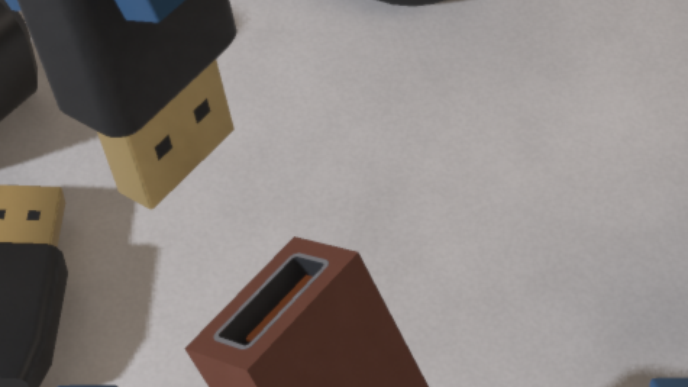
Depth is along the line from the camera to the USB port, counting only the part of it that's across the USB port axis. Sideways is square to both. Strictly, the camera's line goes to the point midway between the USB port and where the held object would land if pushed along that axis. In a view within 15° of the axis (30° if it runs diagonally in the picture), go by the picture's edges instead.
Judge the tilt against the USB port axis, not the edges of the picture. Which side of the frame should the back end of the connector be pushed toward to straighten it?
Left
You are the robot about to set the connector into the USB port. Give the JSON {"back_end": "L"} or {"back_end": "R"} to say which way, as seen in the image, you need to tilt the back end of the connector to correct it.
{"back_end": "L"}
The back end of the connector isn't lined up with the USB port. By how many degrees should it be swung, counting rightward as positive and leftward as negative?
-9°
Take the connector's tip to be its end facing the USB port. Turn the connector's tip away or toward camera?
toward
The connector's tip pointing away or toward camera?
away
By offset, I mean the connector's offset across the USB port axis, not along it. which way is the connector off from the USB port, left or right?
left
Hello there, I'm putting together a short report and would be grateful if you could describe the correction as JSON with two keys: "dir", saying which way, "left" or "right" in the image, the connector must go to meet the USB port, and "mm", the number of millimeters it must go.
{"dir": "right", "mm": 1.1}
